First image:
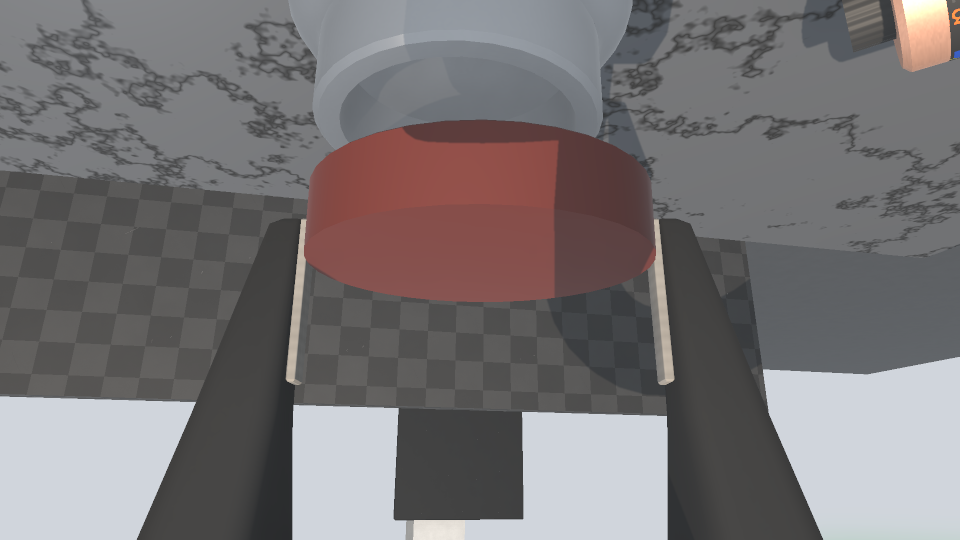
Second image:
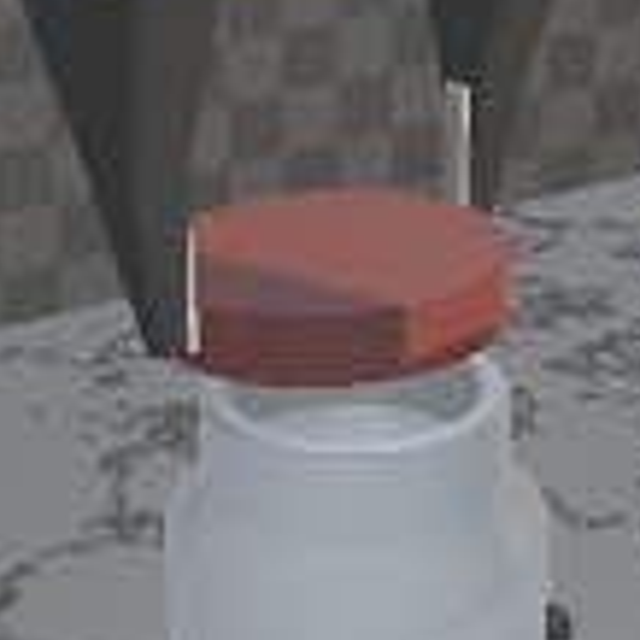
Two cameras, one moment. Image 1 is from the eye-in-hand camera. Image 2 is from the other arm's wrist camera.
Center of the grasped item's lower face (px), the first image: (480,200)
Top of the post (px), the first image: (458,131)
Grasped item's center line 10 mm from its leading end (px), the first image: (479,256)
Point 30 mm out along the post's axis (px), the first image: (455,296)
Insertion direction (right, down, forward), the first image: [0.01, -0.95, 0.32]
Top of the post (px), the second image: (353,383)
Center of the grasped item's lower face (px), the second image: (328,316)
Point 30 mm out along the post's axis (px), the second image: (351,209)
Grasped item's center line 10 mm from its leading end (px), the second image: (324,257)
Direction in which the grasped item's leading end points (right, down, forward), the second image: [0.10, 0.93, 0.34]
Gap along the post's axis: 13 mm
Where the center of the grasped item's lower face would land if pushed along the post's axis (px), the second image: (329,388)
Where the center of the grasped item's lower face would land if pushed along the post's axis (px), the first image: (480,136)

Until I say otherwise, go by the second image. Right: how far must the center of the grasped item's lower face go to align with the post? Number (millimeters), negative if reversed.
+4

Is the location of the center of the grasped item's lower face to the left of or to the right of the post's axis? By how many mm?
Left, 4 mm

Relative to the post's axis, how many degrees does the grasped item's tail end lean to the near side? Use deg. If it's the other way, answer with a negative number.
-2

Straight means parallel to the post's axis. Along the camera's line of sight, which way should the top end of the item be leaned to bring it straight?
Toward the camera

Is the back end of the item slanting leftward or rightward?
It slants leftward.

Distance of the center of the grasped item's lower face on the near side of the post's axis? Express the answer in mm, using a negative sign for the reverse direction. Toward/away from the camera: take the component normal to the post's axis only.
+2

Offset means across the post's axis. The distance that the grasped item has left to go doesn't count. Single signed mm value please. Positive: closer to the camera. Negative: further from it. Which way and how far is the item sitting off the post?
2
